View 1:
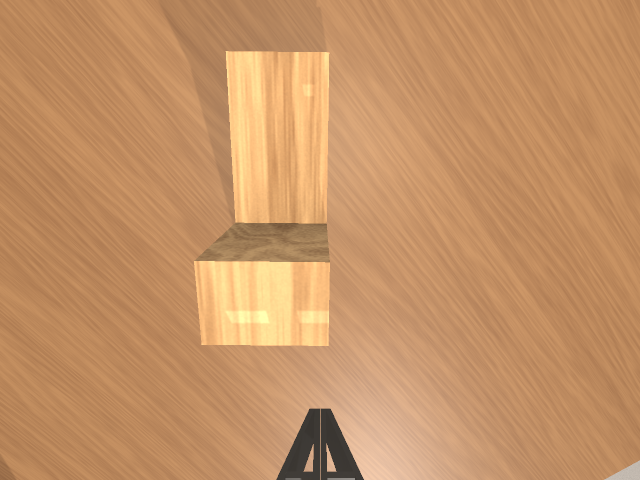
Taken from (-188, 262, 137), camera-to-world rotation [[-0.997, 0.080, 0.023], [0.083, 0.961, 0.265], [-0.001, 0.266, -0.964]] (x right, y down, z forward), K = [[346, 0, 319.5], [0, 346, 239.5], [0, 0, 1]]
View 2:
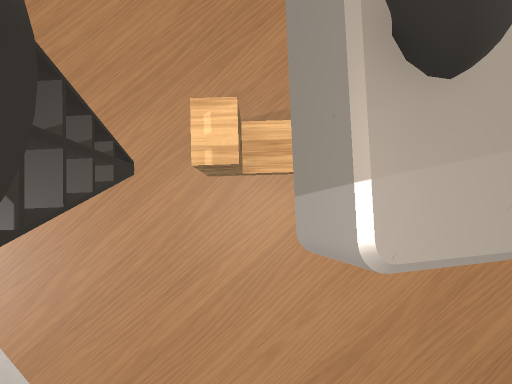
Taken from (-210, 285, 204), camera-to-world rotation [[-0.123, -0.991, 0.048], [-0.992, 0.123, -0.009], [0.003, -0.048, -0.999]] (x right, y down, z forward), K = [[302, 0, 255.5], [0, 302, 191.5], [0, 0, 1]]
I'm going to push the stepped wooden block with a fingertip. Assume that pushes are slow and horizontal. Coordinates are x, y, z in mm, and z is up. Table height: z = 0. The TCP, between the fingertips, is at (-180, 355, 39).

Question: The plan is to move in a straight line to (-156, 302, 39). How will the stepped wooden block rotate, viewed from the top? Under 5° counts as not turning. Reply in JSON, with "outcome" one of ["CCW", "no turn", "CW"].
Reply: {"outcome": "CW"}
